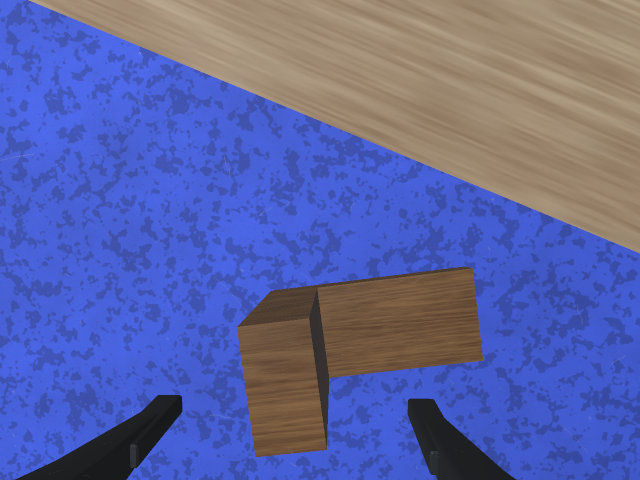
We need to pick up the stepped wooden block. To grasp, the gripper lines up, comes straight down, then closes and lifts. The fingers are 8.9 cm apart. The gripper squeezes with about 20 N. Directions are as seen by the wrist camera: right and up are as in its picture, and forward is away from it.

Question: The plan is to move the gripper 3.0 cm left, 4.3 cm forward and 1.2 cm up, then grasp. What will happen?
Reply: It's held firmly, and lifts cleanly.

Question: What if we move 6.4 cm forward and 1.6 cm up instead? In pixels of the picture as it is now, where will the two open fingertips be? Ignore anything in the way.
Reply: (225, 325) and (379, 326)

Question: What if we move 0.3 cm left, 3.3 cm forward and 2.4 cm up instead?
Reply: (202, 323) and (384, 324)

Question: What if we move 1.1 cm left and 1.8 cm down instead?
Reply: (154, 449) and (378, 454)

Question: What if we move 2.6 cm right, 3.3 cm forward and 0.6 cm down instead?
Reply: (262, 383) and (444, 386)

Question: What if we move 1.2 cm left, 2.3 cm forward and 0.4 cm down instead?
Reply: (177, 389) and (369, 392)

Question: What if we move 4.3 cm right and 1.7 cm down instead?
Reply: (290, 446) and (518, 450)

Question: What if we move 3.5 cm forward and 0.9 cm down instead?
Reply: (210, 388) and (389, 390)
